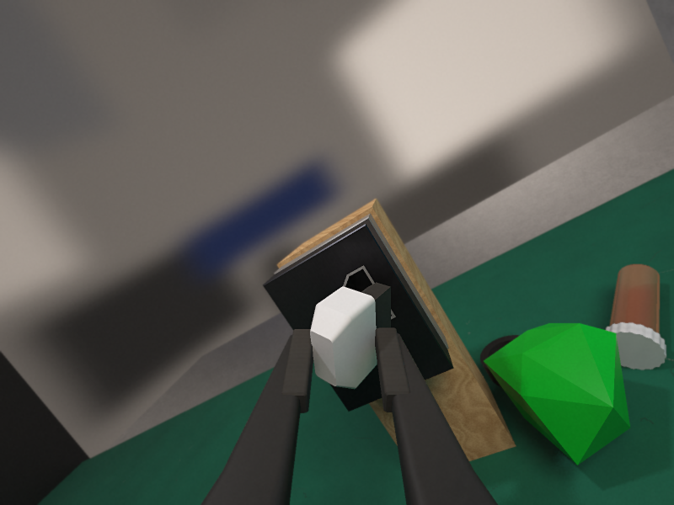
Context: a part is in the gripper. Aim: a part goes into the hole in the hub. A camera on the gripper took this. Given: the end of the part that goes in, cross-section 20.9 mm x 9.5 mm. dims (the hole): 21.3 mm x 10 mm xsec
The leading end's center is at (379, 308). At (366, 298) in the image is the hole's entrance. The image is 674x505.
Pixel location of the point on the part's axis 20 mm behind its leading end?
(345, 338)
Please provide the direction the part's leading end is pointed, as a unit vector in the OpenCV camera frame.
[0.62, -0.35, 0.70]
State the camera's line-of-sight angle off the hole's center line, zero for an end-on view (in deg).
23.1 degrees
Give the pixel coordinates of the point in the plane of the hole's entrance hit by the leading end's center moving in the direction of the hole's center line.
(379, 302)
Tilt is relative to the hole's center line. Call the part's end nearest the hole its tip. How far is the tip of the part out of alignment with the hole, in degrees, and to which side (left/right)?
28.4 degrees, right
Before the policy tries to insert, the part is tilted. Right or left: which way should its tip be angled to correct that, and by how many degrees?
Left, 28.4 degrees
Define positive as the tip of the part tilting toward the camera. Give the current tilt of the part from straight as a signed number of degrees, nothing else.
14.0
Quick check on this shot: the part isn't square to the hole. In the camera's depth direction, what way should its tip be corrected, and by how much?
Away from the camera, 14.0°
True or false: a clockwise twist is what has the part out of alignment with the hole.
True
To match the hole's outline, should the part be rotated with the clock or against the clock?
against
